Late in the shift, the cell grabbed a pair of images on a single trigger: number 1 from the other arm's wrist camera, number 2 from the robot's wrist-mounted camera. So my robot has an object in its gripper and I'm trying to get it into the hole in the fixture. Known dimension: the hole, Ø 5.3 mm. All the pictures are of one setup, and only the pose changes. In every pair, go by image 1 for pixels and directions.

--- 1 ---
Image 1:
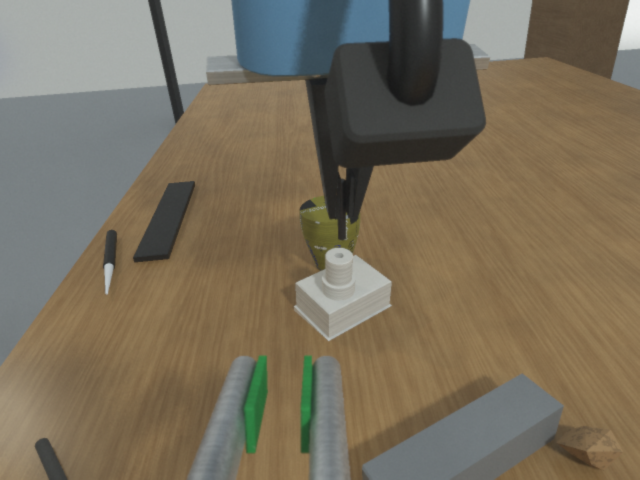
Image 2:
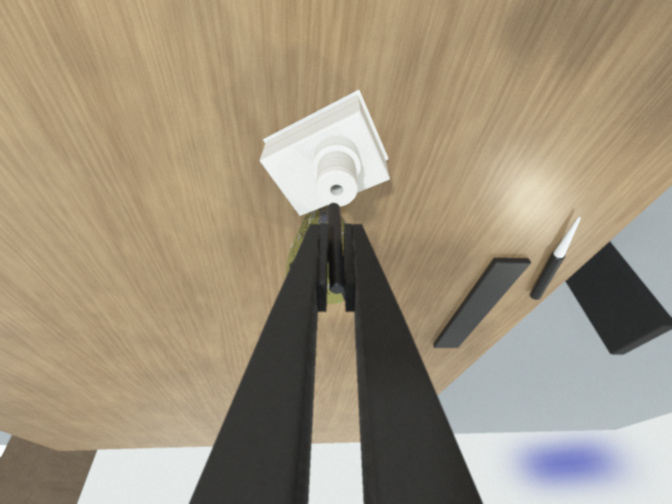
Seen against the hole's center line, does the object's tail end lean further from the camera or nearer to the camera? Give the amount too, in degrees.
further, 1 degree
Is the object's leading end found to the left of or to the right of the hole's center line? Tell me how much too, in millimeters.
right, 1 mm
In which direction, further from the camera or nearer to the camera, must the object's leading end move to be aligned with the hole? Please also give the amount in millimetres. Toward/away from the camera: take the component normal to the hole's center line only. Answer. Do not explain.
further, 1 mm
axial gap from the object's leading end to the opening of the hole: 13 mm

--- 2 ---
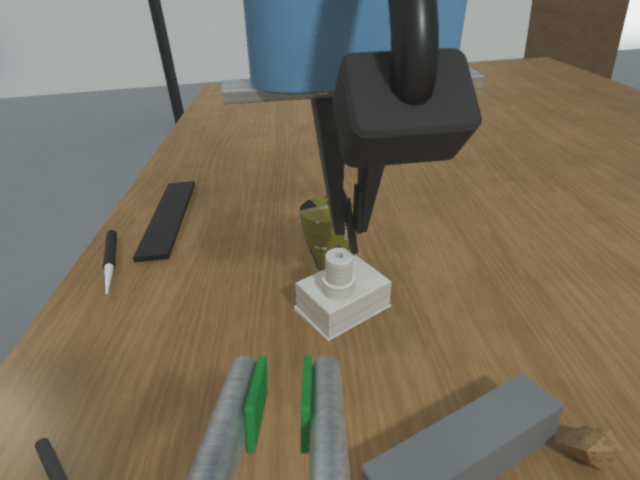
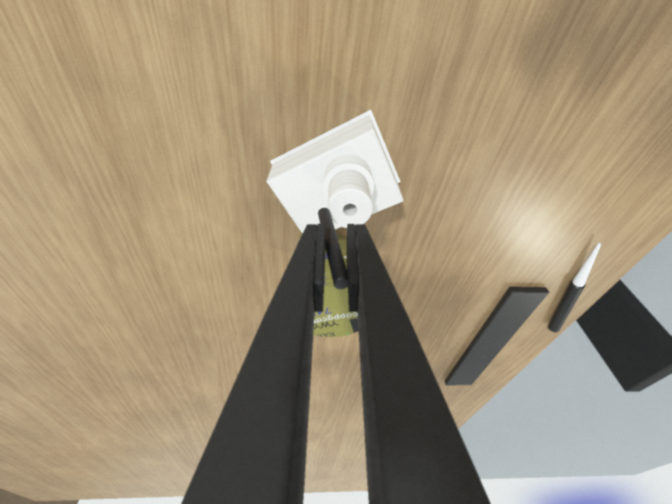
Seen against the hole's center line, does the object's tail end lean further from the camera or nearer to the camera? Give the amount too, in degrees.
nearer, 2 degrees
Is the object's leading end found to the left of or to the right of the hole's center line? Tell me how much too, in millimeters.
right, 9 mm
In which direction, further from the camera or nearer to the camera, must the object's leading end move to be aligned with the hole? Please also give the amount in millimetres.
nearer, 3 mm
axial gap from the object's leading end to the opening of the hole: 1 mm

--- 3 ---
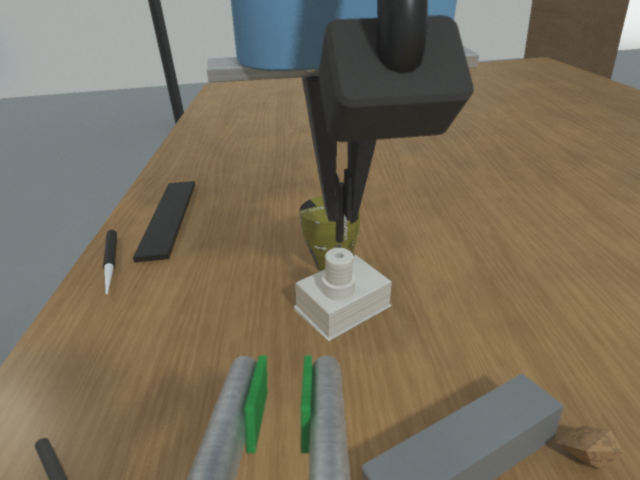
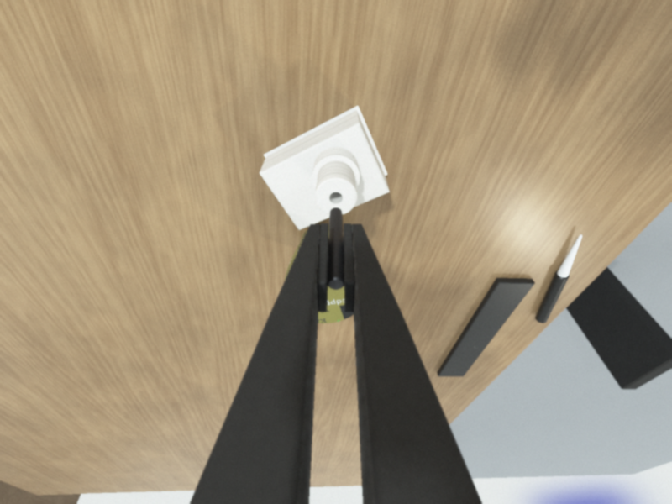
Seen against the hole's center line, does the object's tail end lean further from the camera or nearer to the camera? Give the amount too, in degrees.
0 degrees
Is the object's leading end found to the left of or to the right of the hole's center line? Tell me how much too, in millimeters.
0 mm
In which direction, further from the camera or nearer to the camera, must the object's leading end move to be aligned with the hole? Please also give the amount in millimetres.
0 mm
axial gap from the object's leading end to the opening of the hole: 10 mm
